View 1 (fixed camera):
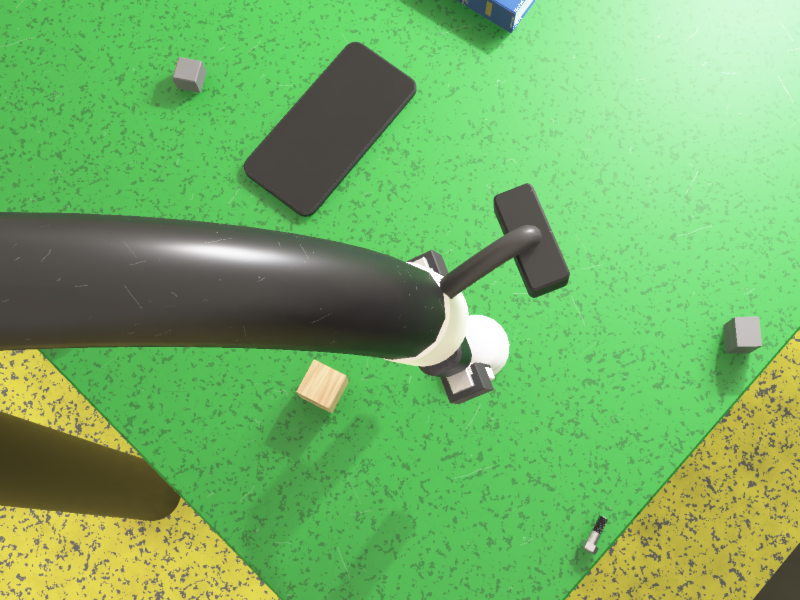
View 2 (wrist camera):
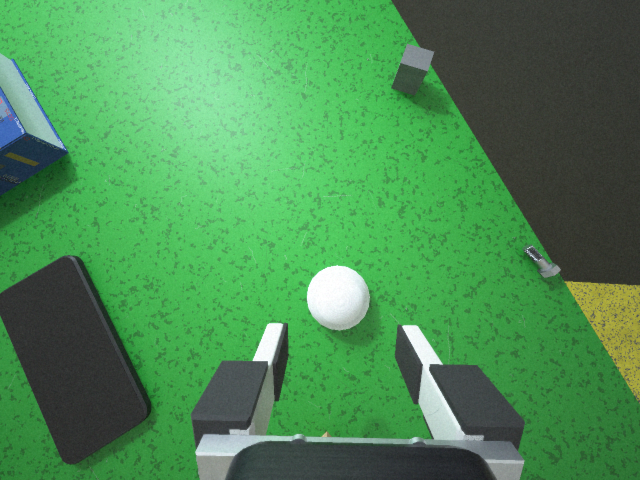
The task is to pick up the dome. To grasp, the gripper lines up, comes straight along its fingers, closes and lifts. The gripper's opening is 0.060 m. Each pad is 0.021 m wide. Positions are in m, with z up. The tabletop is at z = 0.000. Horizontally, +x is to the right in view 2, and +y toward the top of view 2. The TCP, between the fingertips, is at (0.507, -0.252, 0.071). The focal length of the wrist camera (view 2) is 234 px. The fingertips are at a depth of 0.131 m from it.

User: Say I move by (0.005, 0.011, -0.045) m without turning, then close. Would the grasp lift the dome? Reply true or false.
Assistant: false

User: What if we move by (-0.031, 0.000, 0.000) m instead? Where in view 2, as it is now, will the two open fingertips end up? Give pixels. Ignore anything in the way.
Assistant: (233, 338) and (339, 340)

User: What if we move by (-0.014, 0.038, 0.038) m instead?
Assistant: (242, 272) and (386, 273)
